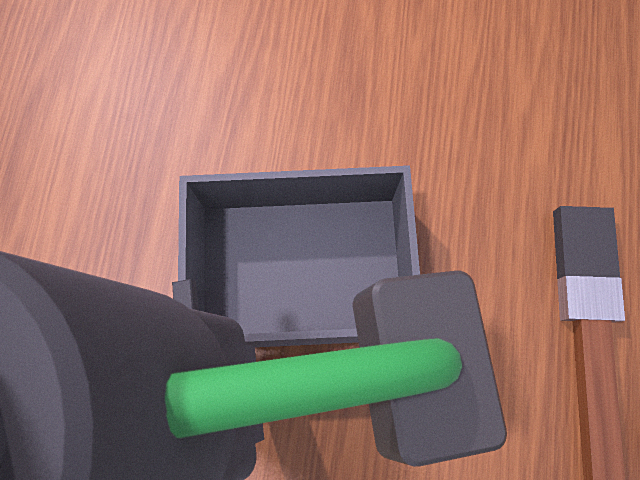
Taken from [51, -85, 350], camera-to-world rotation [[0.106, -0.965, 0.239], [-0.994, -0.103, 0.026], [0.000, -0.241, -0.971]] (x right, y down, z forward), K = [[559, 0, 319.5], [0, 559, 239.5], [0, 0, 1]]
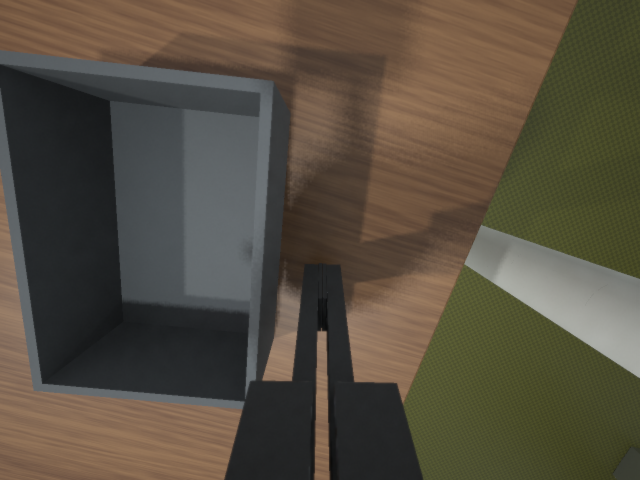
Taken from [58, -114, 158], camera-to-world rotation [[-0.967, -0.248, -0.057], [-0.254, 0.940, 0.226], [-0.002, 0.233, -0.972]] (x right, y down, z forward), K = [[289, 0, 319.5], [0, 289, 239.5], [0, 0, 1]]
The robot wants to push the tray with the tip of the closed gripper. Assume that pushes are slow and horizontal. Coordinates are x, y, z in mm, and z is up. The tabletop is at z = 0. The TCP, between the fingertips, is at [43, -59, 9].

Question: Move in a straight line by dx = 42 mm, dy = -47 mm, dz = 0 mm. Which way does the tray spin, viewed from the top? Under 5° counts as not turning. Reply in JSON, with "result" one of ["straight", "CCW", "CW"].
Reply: {"result": "CCW"}
